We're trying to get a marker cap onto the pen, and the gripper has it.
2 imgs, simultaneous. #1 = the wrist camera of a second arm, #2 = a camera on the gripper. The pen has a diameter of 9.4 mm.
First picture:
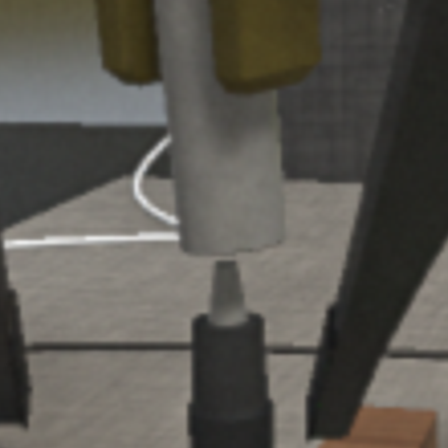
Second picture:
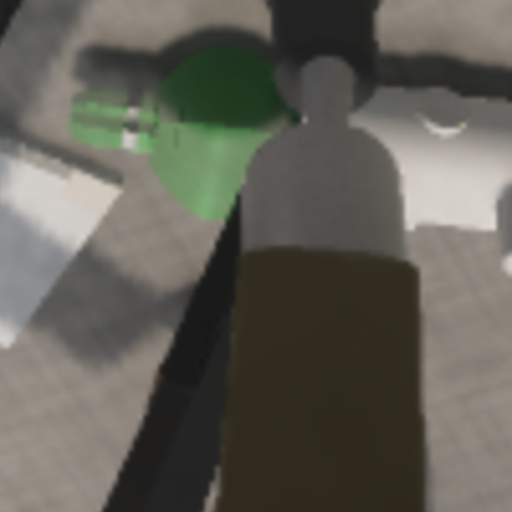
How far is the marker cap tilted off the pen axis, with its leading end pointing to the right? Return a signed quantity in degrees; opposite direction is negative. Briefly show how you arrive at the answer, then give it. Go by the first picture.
Leading end at [233, 245]
10 mm back along its center line: [225, 155]
If it were straight, that would be at [230, 155]
The difference has a component of 5.1 px to the left
At about 8.98 px/mm, that's 5.1 / 8.98 = 0.6 mm
Its rear end leans asin(0.6 / 10) = 3° that way, so its leading end points to the right
Answer: +3

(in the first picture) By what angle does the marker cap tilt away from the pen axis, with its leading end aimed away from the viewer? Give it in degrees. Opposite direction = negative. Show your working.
If it were straight, the marker cap would be seen about 77° from end-on
It's seen about 81° from end-on
Its rear end leans 81 - 77 = 4° away from the viewer, so its leading end points toward the viewer
Answer: -4

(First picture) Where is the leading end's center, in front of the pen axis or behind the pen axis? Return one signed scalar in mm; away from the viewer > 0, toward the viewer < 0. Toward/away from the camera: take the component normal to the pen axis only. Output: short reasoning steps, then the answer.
The first picture: leading end at [233, 245], pen at [225, 263]
The second picture: leading end at [322, 183], pen at [329, 141]
Let g be the gap along the axis, d the offset away from the first picture's camera, and s the offset to the right in the first picture
s ≈ 0.9 mm
In the first picture it looks 2.0 mm out along the axis: 0.97 g + 0.23 d = 2.0
In the second picture it looks -0.6 mm across the axis (right is positive): 0.74 d + 0.67 s = -0.6
Solving: g = 2.4 mm, d = -1.6 mm
Answer: -1.6
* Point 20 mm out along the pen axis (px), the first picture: [219, 84]
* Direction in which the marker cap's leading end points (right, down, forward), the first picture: [0.10, 0.93, 0.34]
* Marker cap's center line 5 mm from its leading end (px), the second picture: [324, 230]
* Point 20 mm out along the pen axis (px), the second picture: [337, 364]
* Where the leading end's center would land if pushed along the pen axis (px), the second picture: [321, 158]
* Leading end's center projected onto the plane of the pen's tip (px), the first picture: [233, 266]

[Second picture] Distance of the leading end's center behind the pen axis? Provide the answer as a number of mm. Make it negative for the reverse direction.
+1.8

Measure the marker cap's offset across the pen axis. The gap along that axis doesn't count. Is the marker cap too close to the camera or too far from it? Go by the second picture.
Too far
